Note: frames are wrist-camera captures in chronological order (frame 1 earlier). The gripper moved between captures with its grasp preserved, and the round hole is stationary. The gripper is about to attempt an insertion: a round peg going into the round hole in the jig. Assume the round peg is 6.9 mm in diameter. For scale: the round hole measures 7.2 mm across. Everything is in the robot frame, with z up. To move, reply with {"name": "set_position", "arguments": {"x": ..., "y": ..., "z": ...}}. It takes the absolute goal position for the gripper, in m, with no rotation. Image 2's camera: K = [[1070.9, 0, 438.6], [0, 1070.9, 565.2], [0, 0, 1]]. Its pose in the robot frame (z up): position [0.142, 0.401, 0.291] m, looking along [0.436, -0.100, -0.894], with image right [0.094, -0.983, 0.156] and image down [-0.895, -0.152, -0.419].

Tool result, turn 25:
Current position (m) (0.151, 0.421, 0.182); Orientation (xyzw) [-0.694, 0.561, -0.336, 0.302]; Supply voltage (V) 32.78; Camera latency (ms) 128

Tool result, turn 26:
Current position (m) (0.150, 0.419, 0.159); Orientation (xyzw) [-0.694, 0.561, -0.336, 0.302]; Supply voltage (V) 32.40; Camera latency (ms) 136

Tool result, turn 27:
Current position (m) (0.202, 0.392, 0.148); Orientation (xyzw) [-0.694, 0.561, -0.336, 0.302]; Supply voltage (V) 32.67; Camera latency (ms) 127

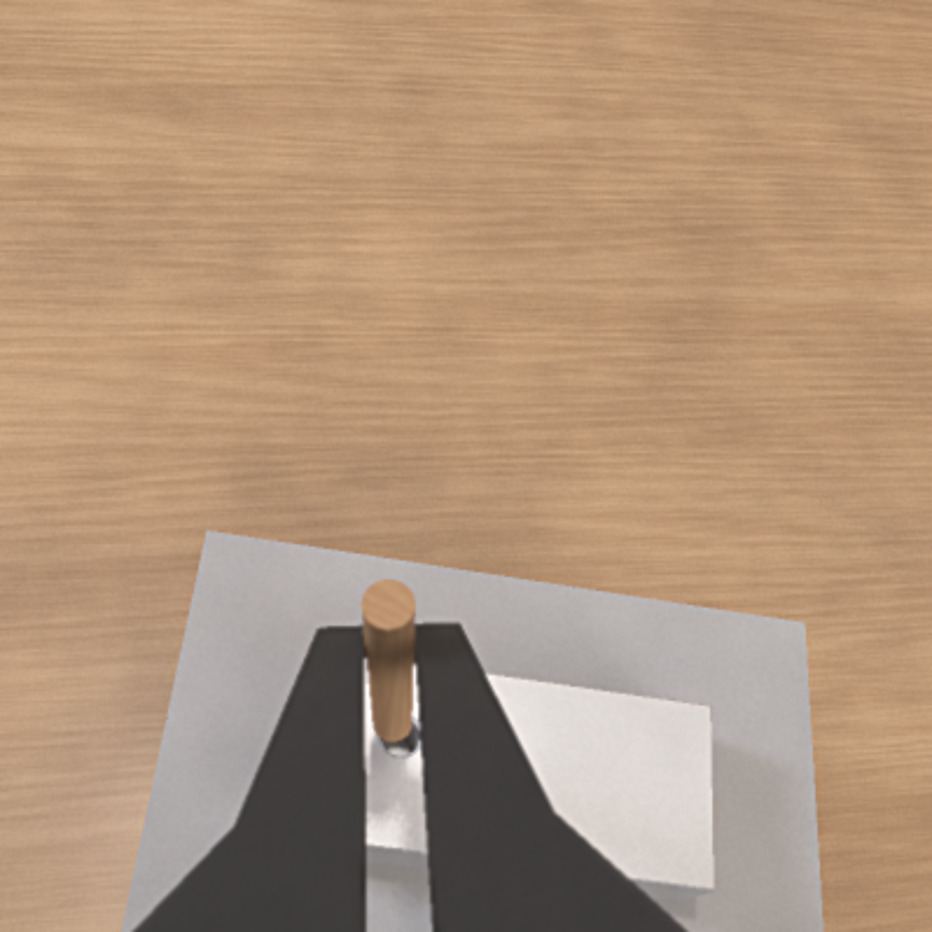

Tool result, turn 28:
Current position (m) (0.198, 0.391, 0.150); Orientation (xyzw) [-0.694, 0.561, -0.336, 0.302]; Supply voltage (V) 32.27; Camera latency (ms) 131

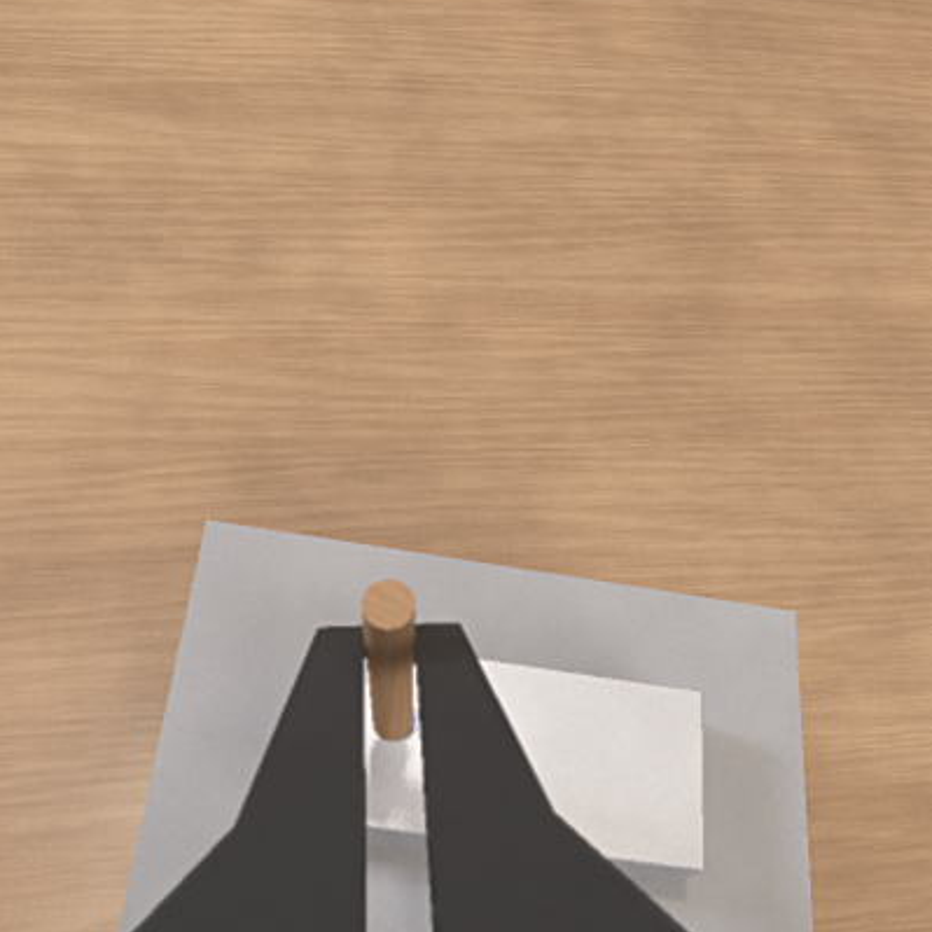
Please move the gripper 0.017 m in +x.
{"name": "set_position", "arguments": {"x": 0.215, "y": 0.391, "z": 0.150}}
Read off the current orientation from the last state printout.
[-0.694, 0.561, -0.336, 0.302]
